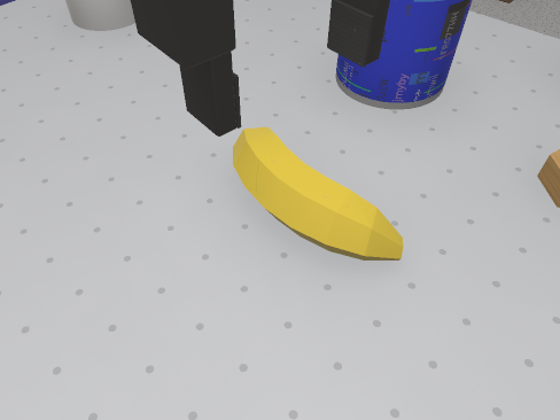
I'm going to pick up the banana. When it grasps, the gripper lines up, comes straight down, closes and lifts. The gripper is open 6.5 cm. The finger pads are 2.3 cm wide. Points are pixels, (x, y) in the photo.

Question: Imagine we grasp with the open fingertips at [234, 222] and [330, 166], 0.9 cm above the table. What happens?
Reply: It's held firmly, and lifts cleanly.
